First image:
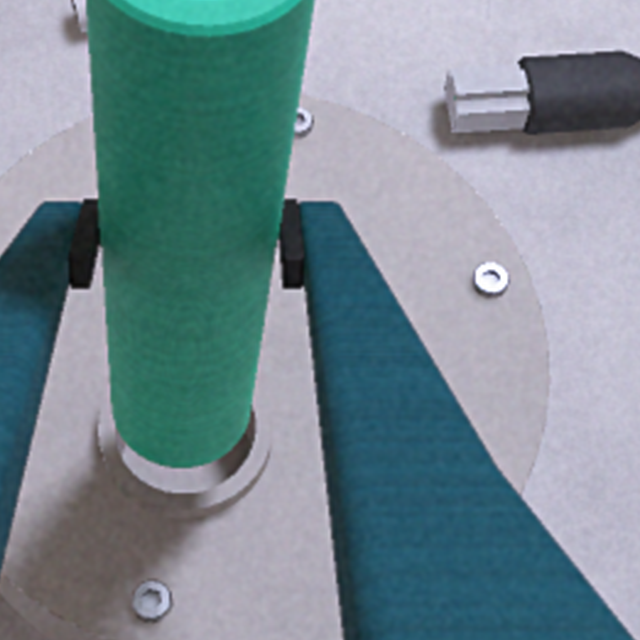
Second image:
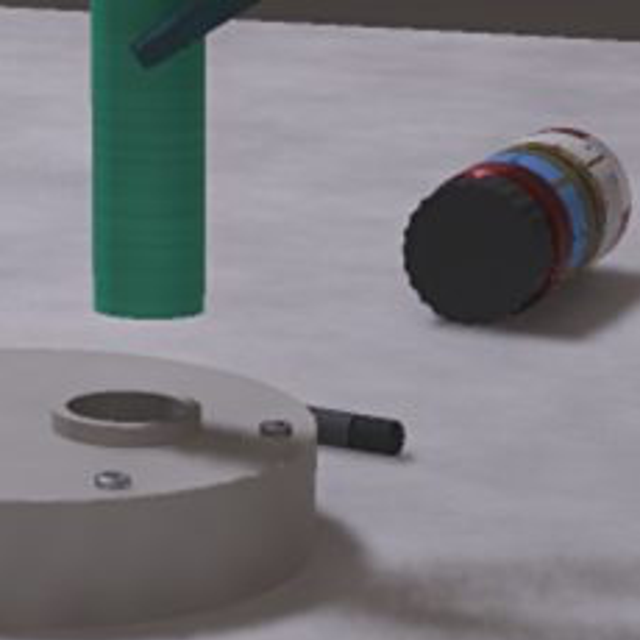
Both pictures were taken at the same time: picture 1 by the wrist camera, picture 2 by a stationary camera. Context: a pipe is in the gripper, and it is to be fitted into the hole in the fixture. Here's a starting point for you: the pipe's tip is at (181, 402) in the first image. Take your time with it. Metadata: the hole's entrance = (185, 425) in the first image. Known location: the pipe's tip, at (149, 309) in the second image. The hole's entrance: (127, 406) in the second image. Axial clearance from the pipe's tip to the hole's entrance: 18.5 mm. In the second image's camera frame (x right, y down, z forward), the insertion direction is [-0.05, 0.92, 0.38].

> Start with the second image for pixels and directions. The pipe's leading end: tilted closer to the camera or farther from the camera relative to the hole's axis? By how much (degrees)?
Closer, 3°
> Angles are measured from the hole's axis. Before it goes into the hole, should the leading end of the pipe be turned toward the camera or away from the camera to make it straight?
away
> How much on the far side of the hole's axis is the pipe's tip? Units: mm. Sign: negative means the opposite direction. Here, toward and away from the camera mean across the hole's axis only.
0.4
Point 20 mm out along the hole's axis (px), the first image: (181, 373)
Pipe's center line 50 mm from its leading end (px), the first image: (189, 228)
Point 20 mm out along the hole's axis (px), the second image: (127, 301)
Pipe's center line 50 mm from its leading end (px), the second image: (148, 34)
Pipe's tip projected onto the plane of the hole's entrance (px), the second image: (148, 406)
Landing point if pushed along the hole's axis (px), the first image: (184, 449)
